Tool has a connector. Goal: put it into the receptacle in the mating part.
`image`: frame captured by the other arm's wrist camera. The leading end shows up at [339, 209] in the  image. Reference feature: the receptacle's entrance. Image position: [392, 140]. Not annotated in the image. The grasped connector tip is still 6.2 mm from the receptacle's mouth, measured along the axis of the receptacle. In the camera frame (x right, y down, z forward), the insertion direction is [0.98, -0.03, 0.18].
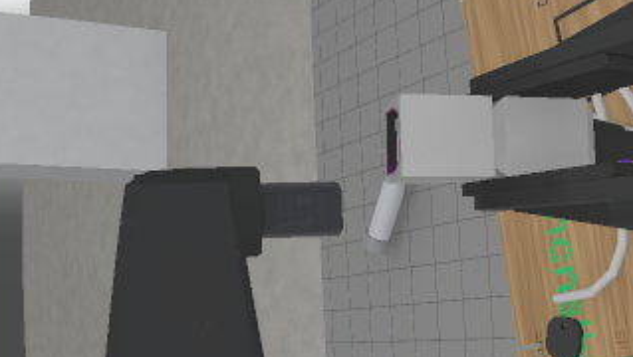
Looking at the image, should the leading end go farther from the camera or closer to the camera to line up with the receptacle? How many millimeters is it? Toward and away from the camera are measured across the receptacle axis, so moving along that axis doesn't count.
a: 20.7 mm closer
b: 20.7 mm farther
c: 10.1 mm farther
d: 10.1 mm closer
d

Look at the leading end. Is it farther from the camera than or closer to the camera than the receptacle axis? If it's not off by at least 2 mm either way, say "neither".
Farther

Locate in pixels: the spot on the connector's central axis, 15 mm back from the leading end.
[239, 211]

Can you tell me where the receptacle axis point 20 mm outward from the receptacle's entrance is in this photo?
[248, 141]

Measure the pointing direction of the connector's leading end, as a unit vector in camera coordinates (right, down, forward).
[0.98, -0.03, 0.18]

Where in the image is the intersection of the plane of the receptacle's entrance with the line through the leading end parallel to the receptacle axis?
[379, 208]

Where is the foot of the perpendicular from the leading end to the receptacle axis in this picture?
[348, 140]
